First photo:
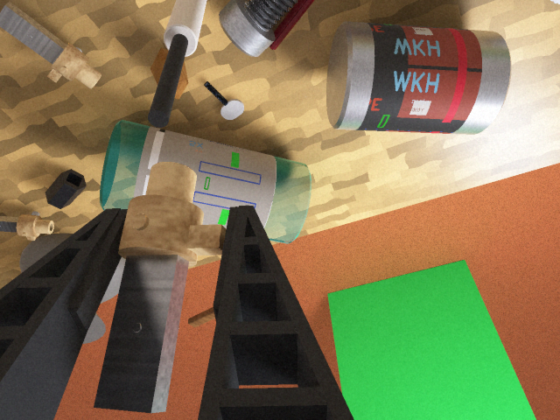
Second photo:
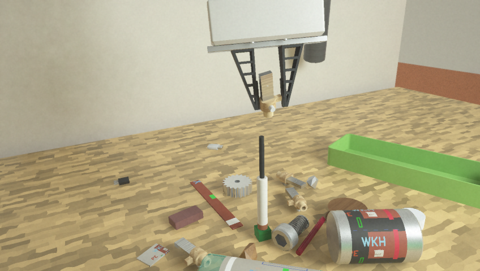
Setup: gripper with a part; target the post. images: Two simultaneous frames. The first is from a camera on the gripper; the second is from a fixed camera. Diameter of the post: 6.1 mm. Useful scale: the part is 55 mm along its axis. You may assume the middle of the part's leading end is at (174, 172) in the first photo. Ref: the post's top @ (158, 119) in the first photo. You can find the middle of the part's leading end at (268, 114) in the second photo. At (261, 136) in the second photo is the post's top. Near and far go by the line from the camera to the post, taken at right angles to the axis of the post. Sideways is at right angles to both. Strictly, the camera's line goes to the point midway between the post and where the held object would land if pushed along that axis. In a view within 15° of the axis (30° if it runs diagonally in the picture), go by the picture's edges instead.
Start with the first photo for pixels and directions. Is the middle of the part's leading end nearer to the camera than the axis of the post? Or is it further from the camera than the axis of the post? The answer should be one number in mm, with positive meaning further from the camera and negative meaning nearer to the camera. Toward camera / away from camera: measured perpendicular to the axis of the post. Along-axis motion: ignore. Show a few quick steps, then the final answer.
The first photo: leading end at (174, 172), post at (158, 119)
The second photo: leading end at (268, 114), post at (261, 136)
Let g be the gap along the axis, d the offset away from the first photo's camera, and s the offset to the right in the first photo
s ≈ 7.4 mm
In the first photo it looks 11.5 mm out along the axis: 0.59 g + 0.81 d - 0.04 s = 11.5
In the second photo it looks 24.6 mm out along the axis: 0.93 g - 0.35 d - 0.09 s = 24.6
Solving: g = 25.6 mm, d = -4.1 mm
So: -4.1

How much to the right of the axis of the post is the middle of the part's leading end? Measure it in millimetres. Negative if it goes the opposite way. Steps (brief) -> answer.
Leading end at (174, 172), post at (158, 119)
Gap along the axis ≈ 25.6 mm
Pushed straight on, it lands at (185, 116)
Its miss has a component of 26.1 px to the right
Scale that way ≈ 3.5 px/mm
Offset = 26.1 / 3.5 = 7.5 mm
So: 7.5

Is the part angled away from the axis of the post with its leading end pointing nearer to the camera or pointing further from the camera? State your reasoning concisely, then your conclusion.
If it were straight, the part would be seen about 42° from end-on
It's seen about 64° from end-on
Its rear end leans 64 - 42 = 22° further from the camera, so its leading end points nearer to the camera
So: nearer
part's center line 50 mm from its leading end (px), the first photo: (134, 384)
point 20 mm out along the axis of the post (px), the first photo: (146, 161)
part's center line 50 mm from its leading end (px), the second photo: (265, 77)
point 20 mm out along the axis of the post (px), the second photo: (261, 120)
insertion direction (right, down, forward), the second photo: [0.04, 0.93, 0.36]
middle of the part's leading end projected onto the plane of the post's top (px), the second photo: (268, 135)

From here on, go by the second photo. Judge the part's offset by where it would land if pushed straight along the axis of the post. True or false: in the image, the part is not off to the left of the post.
True
